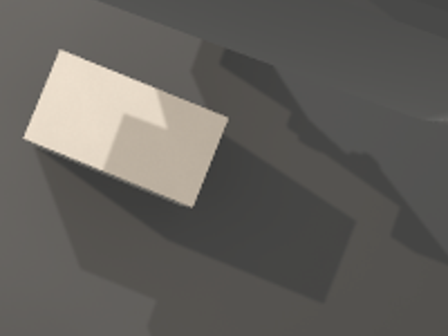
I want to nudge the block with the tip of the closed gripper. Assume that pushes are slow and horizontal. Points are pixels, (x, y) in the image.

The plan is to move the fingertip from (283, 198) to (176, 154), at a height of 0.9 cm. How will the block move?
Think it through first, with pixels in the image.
In the image, it goes mostly left.
The center of mass is at (124, 132).
The push's line passes through the center of mass.
Pushing left, through the center of mass, slides it with almost no turn.
Answer: It slides along with almost no turn.
